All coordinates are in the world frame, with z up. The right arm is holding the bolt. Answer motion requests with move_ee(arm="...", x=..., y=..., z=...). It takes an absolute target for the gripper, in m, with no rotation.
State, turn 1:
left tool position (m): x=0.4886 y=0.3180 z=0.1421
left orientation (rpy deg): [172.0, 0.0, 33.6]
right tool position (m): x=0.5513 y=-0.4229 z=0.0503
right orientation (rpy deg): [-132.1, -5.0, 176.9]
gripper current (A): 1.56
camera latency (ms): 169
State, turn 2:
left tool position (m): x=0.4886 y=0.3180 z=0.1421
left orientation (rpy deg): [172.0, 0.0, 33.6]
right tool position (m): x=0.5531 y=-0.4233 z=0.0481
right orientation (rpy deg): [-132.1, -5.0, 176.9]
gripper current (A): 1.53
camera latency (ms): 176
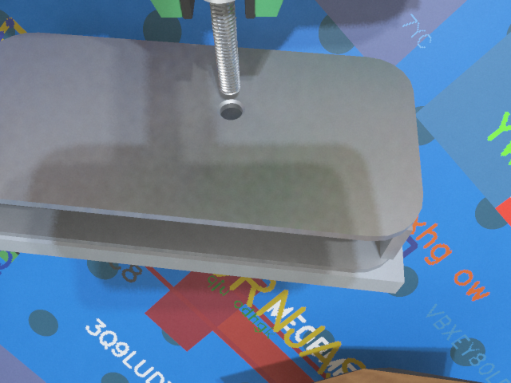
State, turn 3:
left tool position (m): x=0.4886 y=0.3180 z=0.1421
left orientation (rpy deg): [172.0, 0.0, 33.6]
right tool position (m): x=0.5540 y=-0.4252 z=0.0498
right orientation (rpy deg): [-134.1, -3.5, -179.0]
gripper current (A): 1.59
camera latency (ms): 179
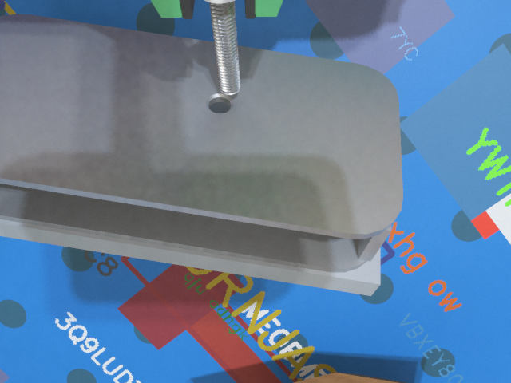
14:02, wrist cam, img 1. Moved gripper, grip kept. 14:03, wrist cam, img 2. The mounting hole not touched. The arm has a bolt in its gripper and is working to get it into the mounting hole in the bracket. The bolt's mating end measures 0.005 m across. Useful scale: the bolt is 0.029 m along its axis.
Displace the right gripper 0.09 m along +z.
move_ee(arm="right", x=0.5540, y=-0.4252, z=0.1398)
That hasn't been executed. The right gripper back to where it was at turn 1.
move_ee(arm="right", x=0.5513, y=-0.4229, z=0.0503)
